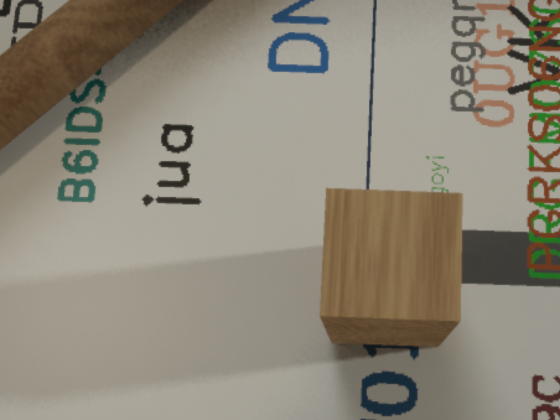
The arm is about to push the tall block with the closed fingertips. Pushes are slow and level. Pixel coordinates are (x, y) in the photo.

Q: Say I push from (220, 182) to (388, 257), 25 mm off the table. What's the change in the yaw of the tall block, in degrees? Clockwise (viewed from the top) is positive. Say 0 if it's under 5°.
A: 52

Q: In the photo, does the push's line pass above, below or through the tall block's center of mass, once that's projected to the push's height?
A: Above it

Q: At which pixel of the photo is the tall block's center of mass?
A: (389, 276)

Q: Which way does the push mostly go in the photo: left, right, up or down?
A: right
